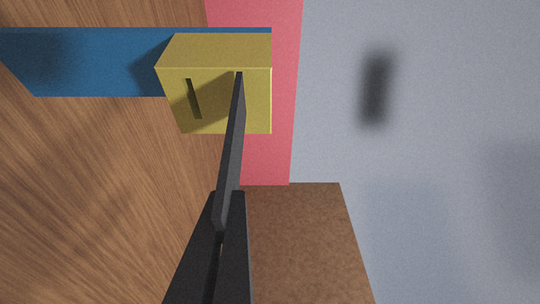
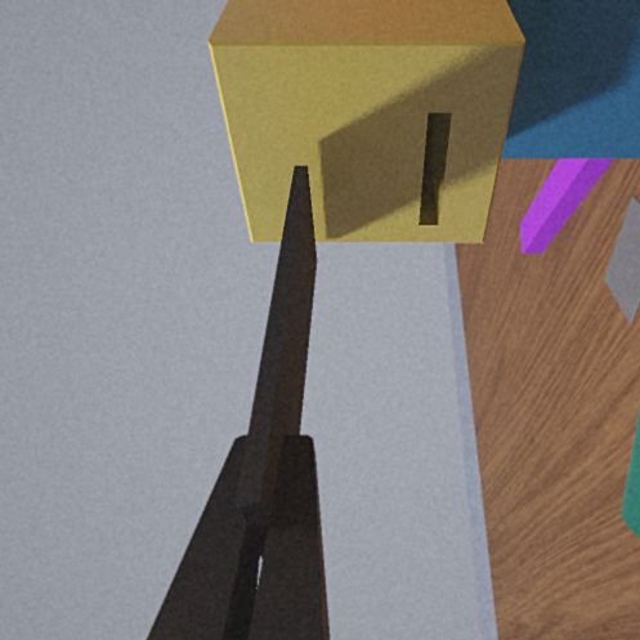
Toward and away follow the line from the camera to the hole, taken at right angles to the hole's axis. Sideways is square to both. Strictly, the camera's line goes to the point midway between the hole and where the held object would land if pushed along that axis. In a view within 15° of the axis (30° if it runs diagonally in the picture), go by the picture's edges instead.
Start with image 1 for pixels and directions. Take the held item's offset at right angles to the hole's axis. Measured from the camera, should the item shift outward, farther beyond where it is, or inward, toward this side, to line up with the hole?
Outward
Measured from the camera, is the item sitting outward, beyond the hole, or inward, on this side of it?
Inward
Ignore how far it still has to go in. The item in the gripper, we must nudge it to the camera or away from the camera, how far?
Away from the camera, 18.5 mm.
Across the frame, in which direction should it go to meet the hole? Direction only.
left
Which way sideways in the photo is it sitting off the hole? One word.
right
